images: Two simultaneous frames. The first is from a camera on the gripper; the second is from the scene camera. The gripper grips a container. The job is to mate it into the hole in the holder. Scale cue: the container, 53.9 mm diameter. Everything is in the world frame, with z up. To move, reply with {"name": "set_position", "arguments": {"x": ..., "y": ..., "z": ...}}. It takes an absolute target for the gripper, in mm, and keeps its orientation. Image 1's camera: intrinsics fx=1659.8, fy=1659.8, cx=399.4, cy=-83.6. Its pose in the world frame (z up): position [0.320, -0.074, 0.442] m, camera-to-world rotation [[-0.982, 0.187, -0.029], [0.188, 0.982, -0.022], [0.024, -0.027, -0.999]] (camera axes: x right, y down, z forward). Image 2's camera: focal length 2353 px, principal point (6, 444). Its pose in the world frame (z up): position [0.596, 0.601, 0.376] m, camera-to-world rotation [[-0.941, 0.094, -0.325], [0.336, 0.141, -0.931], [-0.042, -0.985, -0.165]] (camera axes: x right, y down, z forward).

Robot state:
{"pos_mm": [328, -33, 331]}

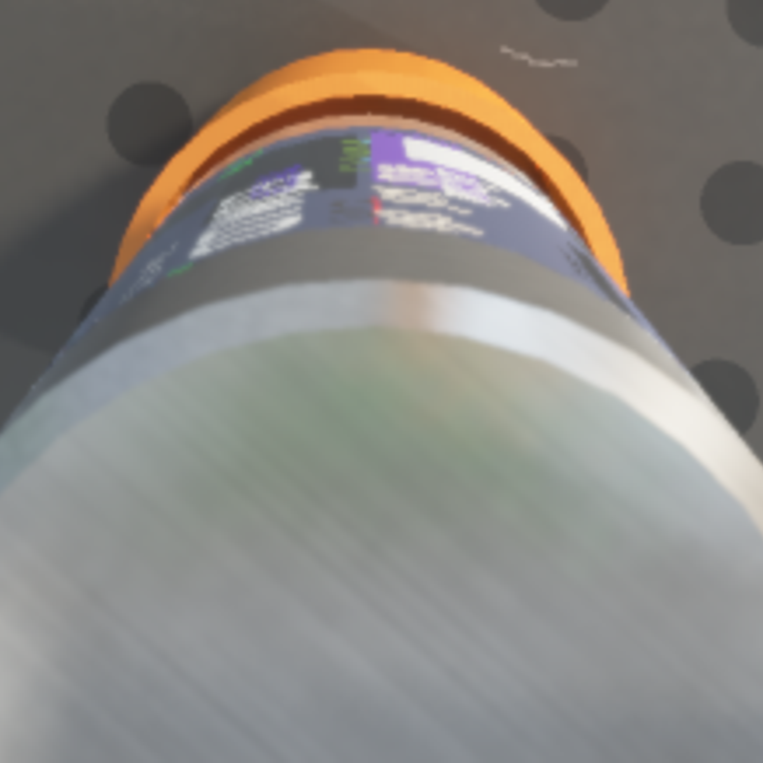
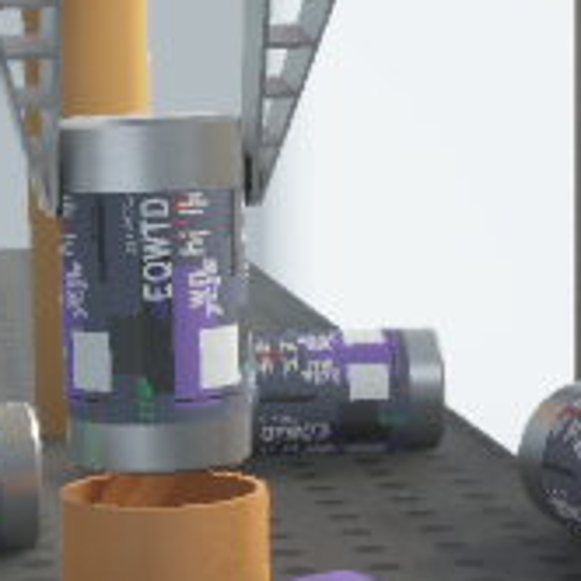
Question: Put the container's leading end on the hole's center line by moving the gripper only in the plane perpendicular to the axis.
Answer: {"name": "set_position", "arguments": {"x": 327, "y": -33, "z": 331}}

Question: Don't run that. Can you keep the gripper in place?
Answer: {"name": "set_position", "arguments": {"x": 328, "y": -33, "z": 331}}
